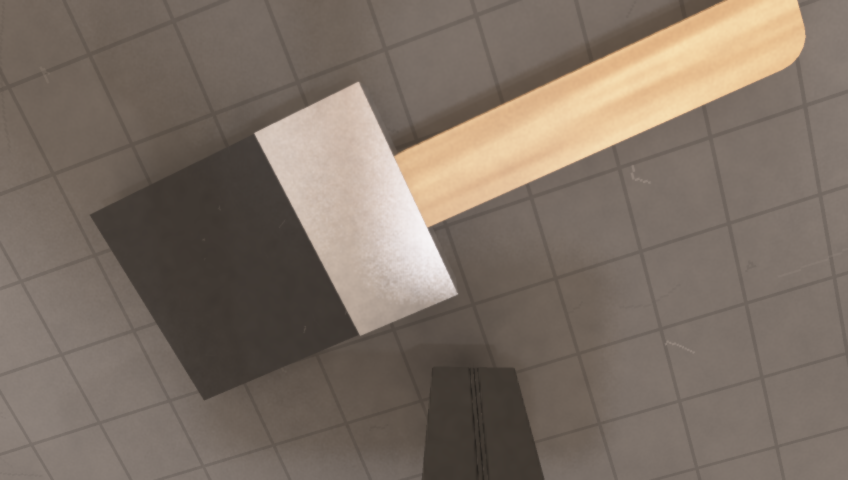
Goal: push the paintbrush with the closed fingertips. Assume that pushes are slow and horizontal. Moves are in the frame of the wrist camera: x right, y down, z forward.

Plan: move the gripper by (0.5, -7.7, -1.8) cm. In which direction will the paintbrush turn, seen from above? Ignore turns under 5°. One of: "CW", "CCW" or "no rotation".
CCW

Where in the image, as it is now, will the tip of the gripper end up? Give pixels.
(501, 77)

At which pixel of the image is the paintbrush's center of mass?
(384, 201)
